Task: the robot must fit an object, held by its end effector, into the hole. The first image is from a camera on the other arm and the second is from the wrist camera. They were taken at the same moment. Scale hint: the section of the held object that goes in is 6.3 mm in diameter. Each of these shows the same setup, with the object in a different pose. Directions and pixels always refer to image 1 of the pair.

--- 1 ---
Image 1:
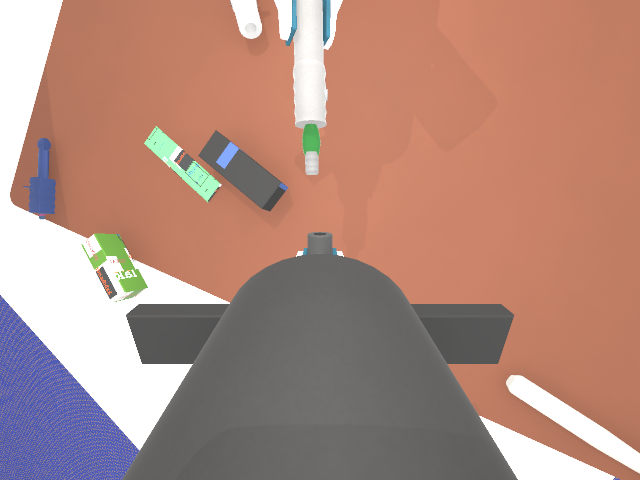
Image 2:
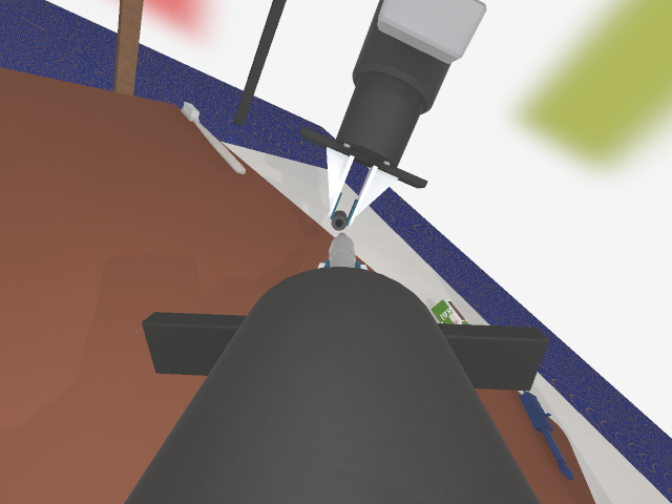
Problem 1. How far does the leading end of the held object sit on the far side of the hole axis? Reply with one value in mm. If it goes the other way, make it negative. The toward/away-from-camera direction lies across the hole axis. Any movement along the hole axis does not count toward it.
1.5
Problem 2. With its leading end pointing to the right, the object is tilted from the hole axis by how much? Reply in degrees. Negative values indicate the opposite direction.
1
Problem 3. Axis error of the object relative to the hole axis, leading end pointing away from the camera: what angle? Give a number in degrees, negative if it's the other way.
-1
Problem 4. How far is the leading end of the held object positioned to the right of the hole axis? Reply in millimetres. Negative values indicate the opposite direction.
-3.7
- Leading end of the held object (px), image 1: (312, 174)
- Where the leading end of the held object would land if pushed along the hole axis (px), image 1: (312, 233)
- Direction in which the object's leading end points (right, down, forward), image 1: [0.02, 0.98, 0.20]

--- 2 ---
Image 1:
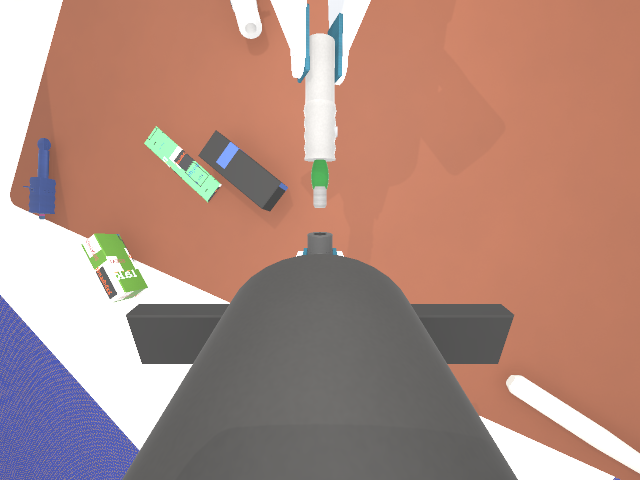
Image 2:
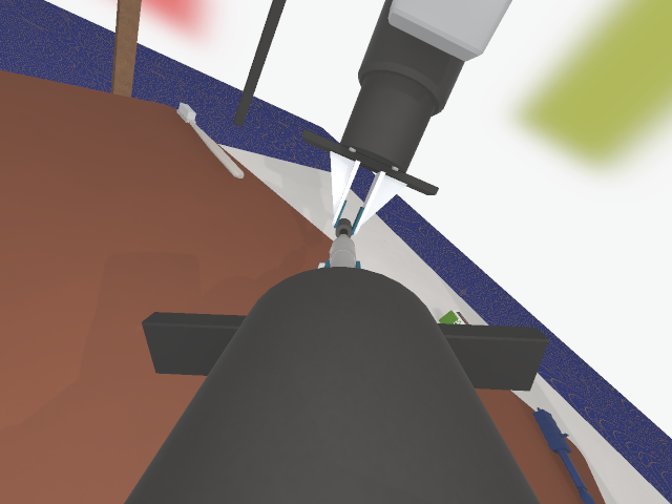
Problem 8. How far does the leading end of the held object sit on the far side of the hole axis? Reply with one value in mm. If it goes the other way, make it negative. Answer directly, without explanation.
0.0
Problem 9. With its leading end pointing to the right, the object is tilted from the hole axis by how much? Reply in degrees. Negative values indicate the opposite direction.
0
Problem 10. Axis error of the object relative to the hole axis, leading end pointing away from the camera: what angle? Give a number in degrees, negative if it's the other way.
0
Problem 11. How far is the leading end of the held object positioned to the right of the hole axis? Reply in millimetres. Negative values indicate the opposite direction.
0.0
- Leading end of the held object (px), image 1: (319, 207)
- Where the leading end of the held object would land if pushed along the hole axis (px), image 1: (319, 233)
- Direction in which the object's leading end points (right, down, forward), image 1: [0.00, 0.98, 0.21]
